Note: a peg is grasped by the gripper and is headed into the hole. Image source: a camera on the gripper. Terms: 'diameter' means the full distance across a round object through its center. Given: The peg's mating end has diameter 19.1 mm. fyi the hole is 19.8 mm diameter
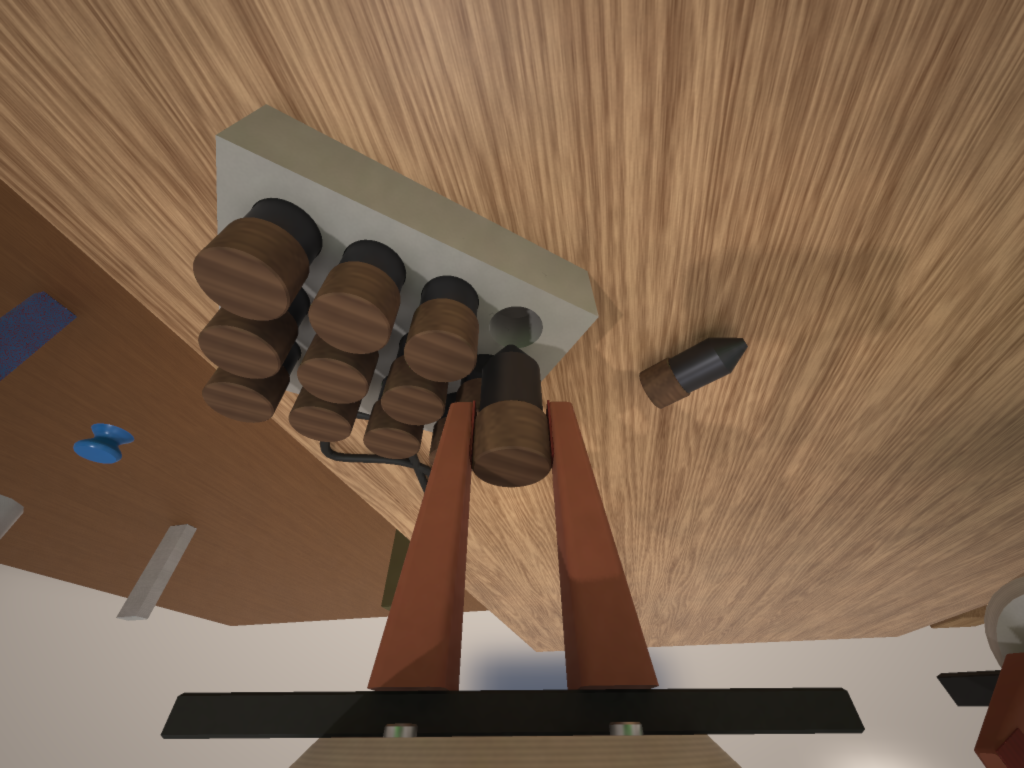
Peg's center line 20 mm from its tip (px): (511, 392)
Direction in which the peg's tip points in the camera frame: [-0.01, -0.74, 0.67]
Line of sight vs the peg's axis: 42.7°
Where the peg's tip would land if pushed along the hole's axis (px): (510, 329)
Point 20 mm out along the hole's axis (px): (516, 367)
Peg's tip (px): (510, 349)
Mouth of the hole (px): (515, 328)

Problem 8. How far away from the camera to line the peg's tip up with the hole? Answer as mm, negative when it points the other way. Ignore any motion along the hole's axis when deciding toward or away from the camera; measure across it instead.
-0.3
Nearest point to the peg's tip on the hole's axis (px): (516, 348)
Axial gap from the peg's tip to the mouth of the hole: 10.9 mm
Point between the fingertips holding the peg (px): (511, 408)
